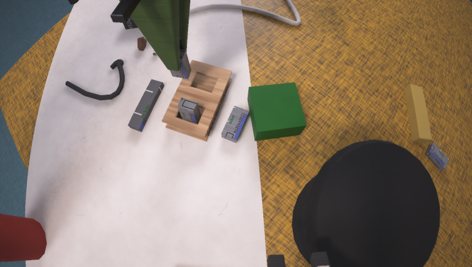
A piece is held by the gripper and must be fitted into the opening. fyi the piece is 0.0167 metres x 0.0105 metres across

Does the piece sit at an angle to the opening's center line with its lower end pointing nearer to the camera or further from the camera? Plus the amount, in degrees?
Hard to tell from this view: probably between 16 degrees nearer and 12 degrees further. A closer look or another angle would help.
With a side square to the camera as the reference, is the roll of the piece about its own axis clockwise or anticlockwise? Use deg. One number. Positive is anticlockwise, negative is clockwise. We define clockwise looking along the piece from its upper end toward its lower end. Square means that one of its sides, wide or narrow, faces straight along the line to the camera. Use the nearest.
-35
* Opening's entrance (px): (204, 82)
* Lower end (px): (181, 73)
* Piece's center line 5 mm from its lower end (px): (181, 70)
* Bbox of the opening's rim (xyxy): [190, 72, 217, 92]
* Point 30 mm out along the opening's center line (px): (201, 65)
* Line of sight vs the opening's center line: 32 degrees
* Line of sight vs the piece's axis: 33 degrees
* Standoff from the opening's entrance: 0.0224 m
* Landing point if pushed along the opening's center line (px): (185, 84)
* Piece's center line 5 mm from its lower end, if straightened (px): (181, 70)
